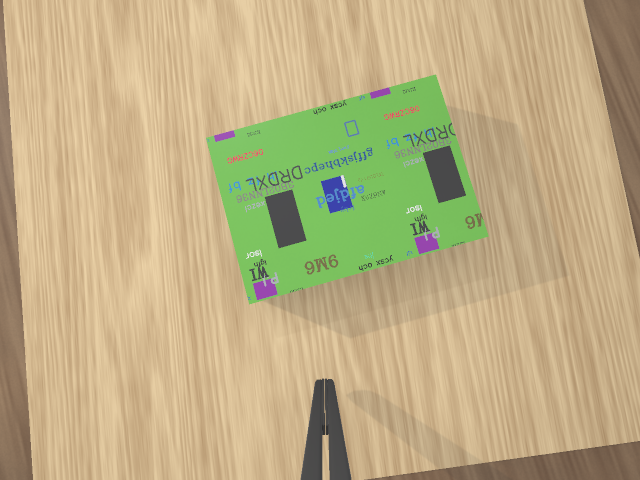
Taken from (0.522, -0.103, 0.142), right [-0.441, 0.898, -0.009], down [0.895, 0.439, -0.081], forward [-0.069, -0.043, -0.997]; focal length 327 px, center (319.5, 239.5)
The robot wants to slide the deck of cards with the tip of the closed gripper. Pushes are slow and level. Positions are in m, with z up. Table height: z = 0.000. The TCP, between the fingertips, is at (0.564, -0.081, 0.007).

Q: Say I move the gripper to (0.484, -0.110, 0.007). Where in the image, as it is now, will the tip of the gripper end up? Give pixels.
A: (346, 177)

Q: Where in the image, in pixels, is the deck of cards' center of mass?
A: (343, 191)

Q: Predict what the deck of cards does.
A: It slides along with almost no turn.

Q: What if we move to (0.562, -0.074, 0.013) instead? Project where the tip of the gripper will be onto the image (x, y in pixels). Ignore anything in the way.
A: (343, 393)
